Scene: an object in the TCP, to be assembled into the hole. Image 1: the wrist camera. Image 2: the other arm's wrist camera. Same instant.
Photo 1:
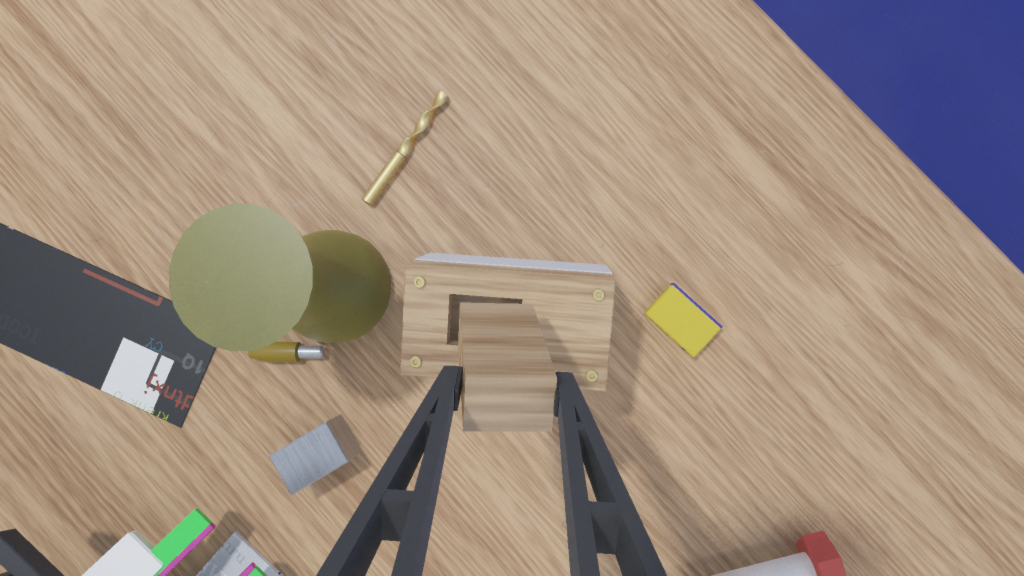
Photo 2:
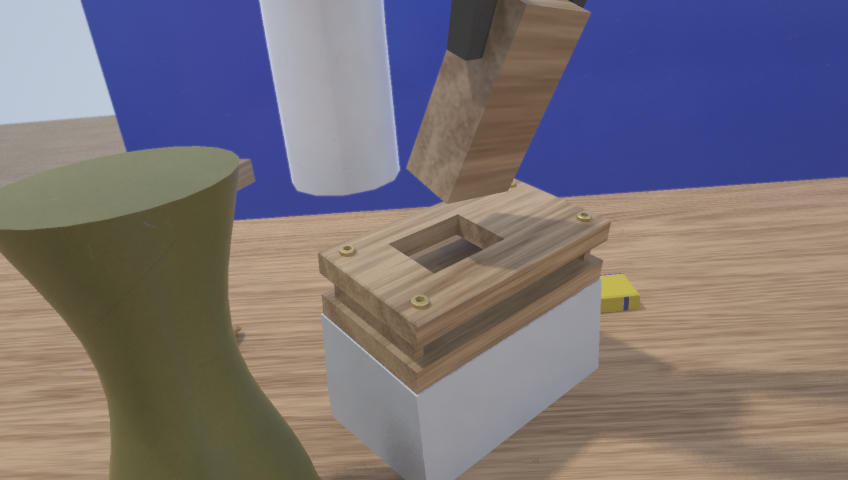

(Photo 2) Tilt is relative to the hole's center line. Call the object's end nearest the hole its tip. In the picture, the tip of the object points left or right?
left

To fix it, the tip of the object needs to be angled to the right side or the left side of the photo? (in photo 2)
It needs to be angled to the right side.

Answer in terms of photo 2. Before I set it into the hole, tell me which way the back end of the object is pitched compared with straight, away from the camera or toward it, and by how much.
Toward the camera by 3°

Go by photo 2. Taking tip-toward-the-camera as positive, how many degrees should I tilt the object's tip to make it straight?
3 degrees

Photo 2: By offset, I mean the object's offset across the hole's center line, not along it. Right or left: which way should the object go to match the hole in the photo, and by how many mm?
Left, 2.2 mm

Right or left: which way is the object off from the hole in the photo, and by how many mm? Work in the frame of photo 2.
Right, 2.2 mm

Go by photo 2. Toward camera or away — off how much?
4.9 mm away from the camera.
